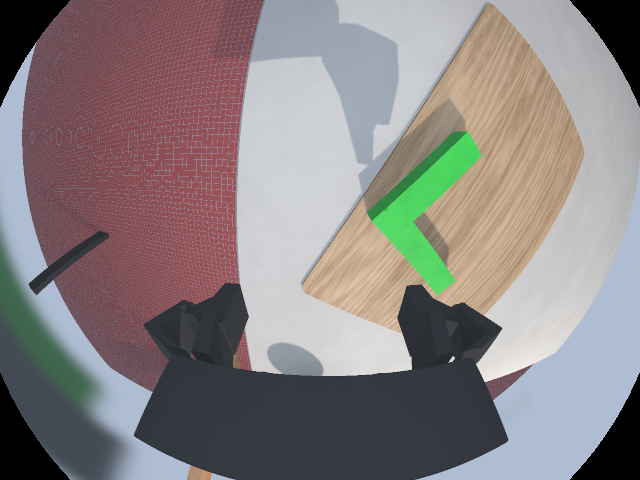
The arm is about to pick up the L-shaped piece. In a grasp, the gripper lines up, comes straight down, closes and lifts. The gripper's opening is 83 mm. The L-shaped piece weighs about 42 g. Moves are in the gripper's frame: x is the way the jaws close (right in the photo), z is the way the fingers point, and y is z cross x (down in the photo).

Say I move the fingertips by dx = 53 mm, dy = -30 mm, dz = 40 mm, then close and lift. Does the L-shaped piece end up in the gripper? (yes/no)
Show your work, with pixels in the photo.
Open fingertips: (342, 221) and (459, 225)
Their height above the table: 13 mm
Way in: clear.
The fingers overlap it by 3 mm from their tips.
Width at the pads: 40 mm
Once gripped, the pads press on it about 20° from head-on.
Weight: about 42 g
Center of mass: (426, 218), 21 mm horizontally from the middle of where it's gripped
The pads can hold that.
Answer: yes
